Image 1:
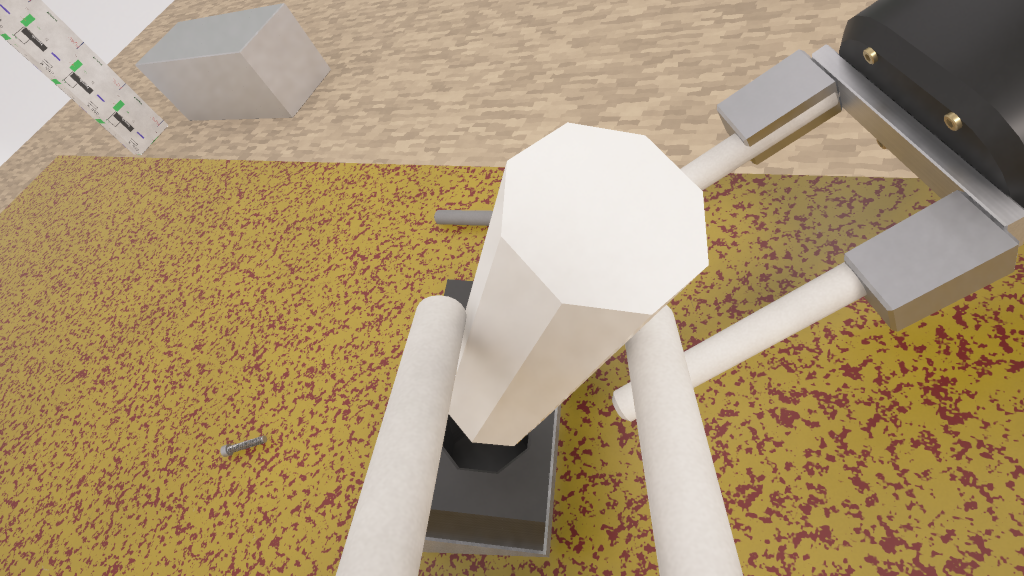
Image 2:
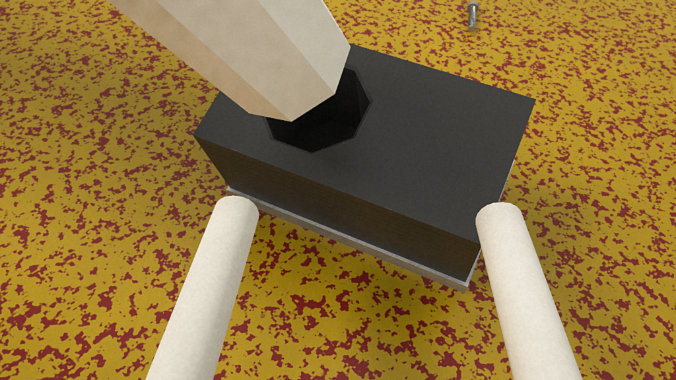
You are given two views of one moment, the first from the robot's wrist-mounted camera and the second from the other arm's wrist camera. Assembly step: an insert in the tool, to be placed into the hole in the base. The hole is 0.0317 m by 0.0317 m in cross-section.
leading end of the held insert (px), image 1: [496, 393]
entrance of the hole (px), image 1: [484, 424]
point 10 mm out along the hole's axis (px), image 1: [482, 413]
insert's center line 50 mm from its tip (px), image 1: [527, 343]
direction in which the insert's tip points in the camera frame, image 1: [-0.17, 0.40, 0.90]
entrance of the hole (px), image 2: [314, 102]
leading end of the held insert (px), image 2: [289, 62]
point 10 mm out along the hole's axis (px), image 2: [309, 83]
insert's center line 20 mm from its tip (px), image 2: [251, 20]
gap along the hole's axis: 27.0 mm
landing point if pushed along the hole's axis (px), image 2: [305, 116]
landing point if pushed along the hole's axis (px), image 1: [499, 427]
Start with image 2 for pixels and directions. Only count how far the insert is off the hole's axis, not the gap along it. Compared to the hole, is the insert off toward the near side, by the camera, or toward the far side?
Toward the near side, 4.1 mm.
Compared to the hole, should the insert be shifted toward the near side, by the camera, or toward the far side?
Toward the far side, 4.1 mm.
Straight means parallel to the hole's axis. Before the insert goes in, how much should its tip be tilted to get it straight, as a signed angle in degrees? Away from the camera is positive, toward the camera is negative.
-3.4°
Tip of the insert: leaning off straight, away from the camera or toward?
Away
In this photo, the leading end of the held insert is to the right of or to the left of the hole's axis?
left
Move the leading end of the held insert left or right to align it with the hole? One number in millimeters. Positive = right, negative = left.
3.7
